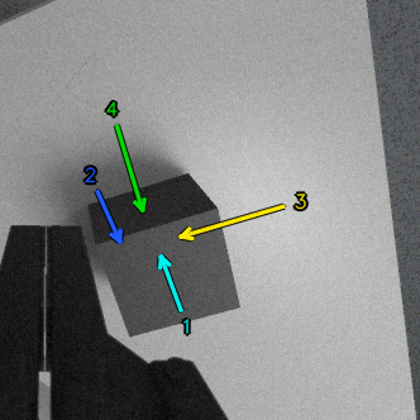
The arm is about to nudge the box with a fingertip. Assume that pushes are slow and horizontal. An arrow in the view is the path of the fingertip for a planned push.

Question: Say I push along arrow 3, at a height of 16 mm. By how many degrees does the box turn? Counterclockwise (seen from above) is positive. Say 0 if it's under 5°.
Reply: 0
